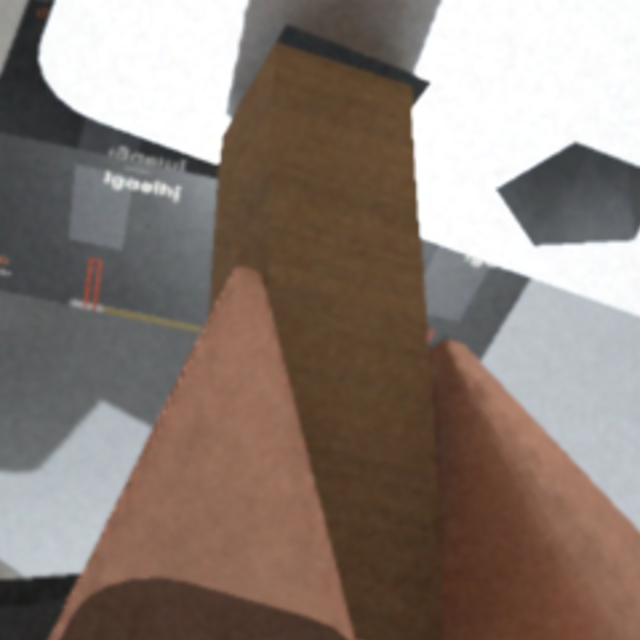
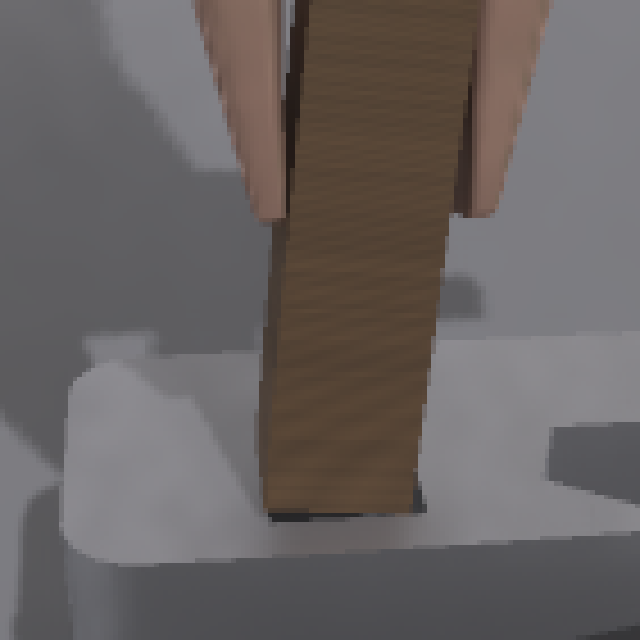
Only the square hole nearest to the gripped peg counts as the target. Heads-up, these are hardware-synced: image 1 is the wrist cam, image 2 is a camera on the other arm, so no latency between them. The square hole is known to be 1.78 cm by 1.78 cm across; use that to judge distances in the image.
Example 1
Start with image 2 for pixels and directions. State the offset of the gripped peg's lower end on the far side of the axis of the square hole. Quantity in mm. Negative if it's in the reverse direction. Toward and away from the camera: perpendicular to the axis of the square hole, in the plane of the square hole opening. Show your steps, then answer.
Image 2: tip at (330, 474), square hole at (340, 476)
Image 1: tip at (313, 112), square hole at (327, 104)
Let g be the gap along the axis, d the offset away from image 2's camera, and s the offset to the right in image 2
s ≈ -1.2 mm
In image 2 it looks 0.3 mm out along the axis: 0.85 g + 0.53 d = 0.3
In image 1 it looks 1.0 mm out along the axis: 0.7 g - 0.64 d + 0.3 s = 1.0
Solving: g = 1.0 mm, d = -1.0 mm
So: -1.0
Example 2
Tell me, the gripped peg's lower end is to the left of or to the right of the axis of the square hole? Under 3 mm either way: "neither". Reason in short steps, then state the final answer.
Tip at (330, 474), square hole at (340, 476)
Gap along the axis ≈ 1.0 mm
Pushed straight in, it lands at (330, 481)
Its miss has a component of 10.0 px to the left
Scale that way ≈ 8.63 px/mm
Offset = 10.0 / 8.63 = 1.2 mm
So: neither
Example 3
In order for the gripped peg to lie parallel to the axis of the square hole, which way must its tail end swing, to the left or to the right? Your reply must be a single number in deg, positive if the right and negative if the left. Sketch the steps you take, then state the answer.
Tip at (330, 474)
50 mm back along its center line: (376, 55)
If it were straight, that would be at (329, 56)
The difference has a component of 47.0 px to the right
At about 9.76 px/mm, that's 47.0 / 9.76 = 4.8 mm
Its tail end leans asin(4.8 / 50) = 6° that way, so its tip points to the left
So: -6
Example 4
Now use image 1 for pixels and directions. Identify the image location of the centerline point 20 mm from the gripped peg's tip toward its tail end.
(312, 253)
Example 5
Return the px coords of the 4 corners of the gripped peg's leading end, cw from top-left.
(274, 42), (411, 86), (347, 174), (220, 136)
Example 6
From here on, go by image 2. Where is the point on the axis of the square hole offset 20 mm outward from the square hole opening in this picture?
(340, 322)
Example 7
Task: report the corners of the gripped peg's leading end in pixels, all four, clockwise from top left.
(255, 436), (391, 440), (410, 514), (263, 510)
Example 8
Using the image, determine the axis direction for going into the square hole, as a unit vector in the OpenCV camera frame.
[-0.02, 0.88, 0.47]
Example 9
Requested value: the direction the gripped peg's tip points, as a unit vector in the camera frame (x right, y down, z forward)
[-0.12, 0.89, 0.44]
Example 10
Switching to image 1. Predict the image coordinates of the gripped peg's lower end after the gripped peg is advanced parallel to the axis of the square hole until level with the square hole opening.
(314, 106)
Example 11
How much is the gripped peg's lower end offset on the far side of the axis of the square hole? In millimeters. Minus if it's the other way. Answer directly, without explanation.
+0.5
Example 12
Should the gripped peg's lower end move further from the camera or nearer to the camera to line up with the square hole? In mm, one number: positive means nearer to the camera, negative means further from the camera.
+0.5
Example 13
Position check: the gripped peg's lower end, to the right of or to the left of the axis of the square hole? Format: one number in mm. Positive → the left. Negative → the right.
+1.5
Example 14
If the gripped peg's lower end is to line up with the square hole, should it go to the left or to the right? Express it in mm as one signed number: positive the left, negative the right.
-1.5
